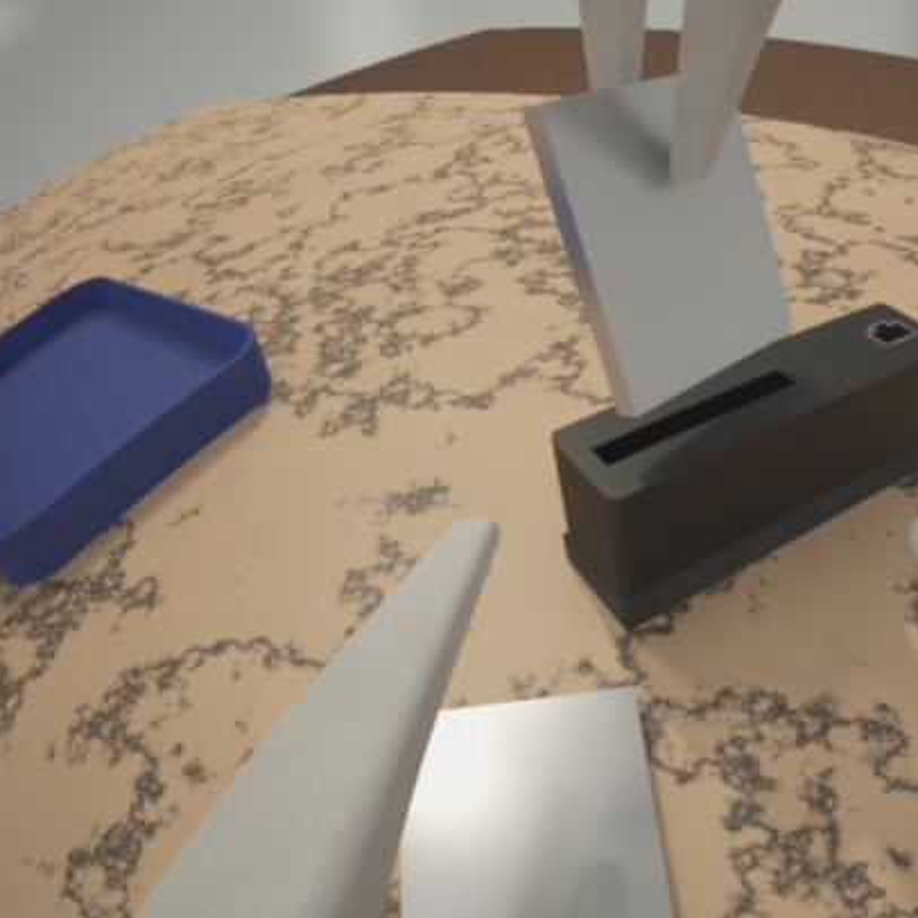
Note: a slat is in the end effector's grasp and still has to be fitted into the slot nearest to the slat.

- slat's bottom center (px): (713, 369)
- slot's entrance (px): (699, 413)
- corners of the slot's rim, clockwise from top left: (589, 449), (777, 369), (797, 383), (607, 466)
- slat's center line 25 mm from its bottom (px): (684, 267)
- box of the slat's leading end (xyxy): [619, 330, 794, 418]
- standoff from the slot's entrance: 10.2 mm
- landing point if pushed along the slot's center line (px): (713, 404)
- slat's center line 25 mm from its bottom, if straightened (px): (713, 273)

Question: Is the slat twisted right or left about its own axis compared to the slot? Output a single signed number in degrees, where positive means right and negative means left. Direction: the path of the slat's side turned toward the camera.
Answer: +11

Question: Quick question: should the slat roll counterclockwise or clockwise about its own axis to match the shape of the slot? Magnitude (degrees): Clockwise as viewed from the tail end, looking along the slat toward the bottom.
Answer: 11° clockwise

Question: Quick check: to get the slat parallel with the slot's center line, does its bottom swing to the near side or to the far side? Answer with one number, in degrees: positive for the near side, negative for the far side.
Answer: -17

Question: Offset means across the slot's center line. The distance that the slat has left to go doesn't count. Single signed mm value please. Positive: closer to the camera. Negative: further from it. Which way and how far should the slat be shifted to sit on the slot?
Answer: 3.5

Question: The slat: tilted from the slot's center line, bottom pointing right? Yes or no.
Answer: yes
